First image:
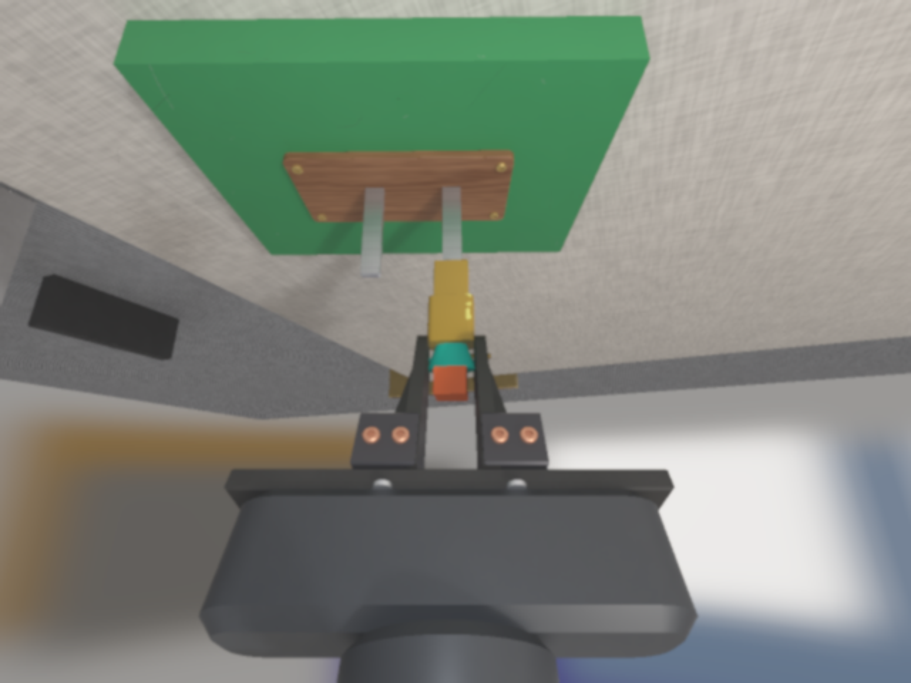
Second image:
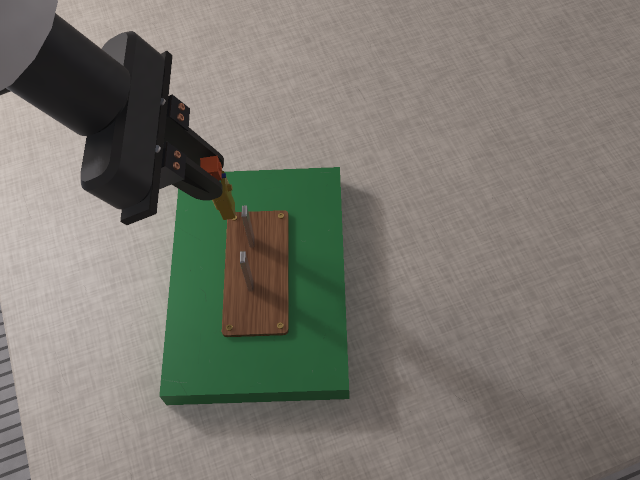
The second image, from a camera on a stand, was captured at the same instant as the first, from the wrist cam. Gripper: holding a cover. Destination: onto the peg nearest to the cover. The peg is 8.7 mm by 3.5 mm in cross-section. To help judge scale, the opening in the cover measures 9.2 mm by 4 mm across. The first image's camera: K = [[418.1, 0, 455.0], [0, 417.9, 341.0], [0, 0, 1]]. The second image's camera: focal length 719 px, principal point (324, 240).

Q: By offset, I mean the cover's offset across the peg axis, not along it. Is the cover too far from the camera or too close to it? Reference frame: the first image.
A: Too close to the camera, by 10.5 mm.

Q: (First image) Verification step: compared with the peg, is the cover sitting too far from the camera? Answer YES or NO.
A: NO

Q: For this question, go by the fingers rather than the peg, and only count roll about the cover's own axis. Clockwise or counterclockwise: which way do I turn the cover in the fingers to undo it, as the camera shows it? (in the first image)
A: clockwise

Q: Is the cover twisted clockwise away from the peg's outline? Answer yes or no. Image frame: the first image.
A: No

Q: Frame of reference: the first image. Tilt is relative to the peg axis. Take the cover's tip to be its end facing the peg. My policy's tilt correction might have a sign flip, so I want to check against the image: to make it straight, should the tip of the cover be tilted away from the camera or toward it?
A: The tip should be tilted toward the camera.

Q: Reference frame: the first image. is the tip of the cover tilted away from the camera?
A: yes
